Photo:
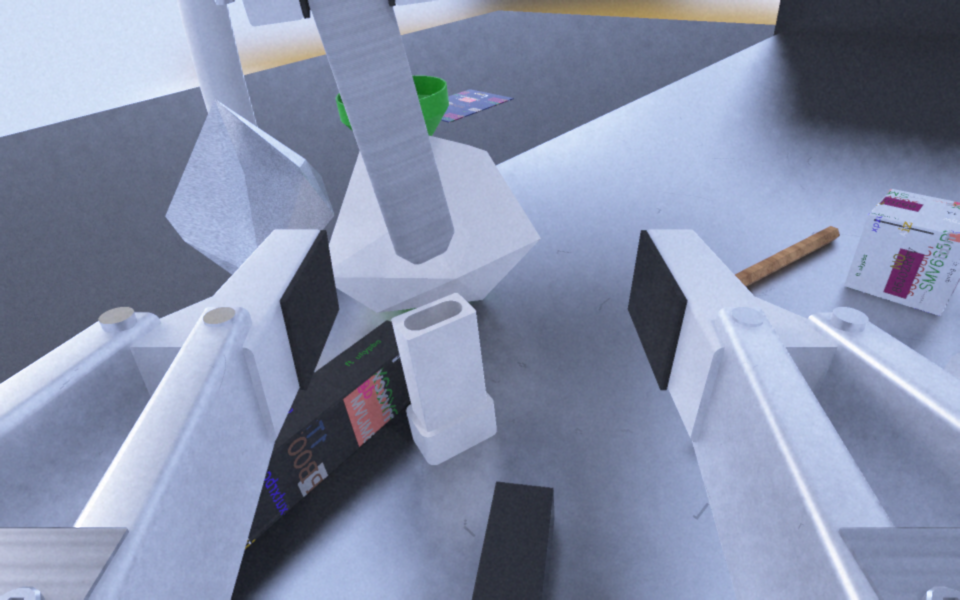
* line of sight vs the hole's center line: 54°
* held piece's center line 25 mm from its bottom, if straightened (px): (413, 159)
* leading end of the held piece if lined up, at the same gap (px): (421, 247)
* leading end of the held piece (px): (429, 255)
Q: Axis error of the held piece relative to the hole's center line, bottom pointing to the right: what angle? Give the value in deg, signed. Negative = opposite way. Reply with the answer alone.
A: 7
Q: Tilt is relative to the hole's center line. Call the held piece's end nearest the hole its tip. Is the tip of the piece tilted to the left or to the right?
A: The tip is tilted to the right.
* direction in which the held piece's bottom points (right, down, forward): [0.22, 0.82, 0.52]
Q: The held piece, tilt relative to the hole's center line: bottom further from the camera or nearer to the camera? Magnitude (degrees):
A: 4° nearer
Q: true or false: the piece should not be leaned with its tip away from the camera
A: false
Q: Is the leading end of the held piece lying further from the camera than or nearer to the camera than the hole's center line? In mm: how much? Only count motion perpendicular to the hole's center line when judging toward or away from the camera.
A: 5.0 mm nearer
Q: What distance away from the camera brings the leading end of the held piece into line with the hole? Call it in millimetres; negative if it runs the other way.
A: 5.0
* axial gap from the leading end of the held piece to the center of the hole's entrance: 21.8 mm
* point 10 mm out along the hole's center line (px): (428, 285)
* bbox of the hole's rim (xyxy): [404, 300, 462, 330]
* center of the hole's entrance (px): (433, 315)
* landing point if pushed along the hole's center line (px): (441, 324)
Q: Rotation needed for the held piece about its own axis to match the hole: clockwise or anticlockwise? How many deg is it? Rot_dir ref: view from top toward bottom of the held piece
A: 2° clockwise
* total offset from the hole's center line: 5.3 mm
